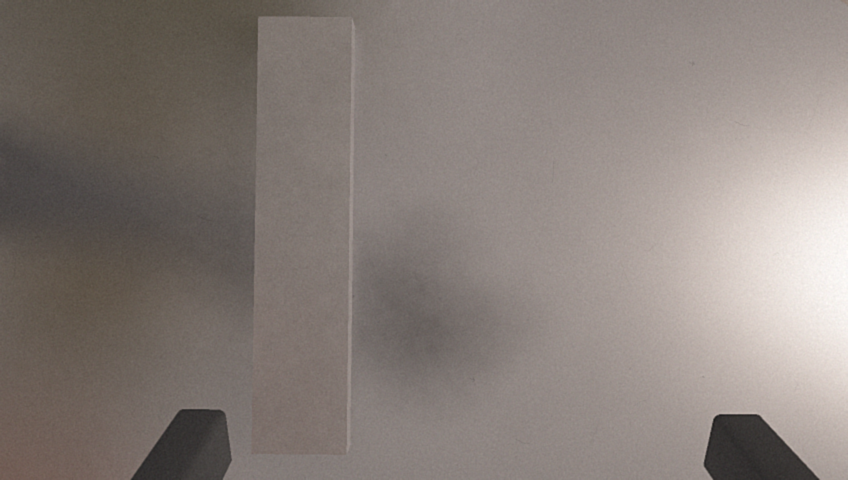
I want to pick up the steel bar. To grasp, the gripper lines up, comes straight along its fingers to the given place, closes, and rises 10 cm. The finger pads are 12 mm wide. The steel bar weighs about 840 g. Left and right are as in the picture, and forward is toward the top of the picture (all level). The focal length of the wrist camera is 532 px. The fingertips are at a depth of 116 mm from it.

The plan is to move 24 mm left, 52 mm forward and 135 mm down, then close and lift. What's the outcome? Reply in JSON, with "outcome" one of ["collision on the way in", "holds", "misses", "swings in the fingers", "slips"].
{"outcome": "collision on the way in"}
